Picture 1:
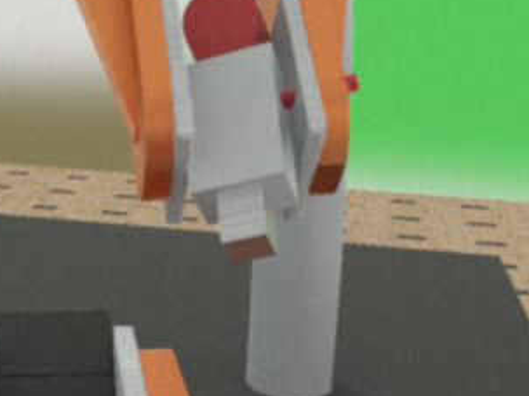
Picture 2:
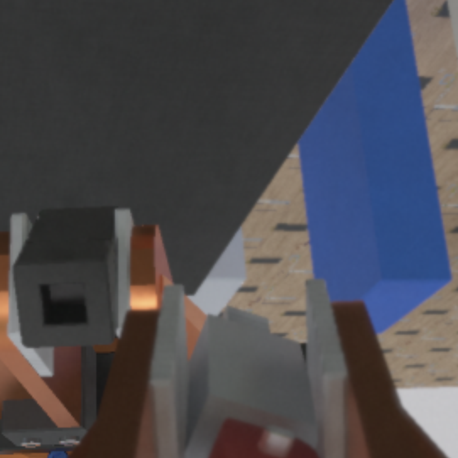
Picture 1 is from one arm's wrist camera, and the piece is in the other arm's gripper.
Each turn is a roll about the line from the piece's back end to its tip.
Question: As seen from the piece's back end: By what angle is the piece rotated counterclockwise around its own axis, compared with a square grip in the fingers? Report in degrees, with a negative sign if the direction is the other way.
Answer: -23
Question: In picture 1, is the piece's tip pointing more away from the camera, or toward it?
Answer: toward
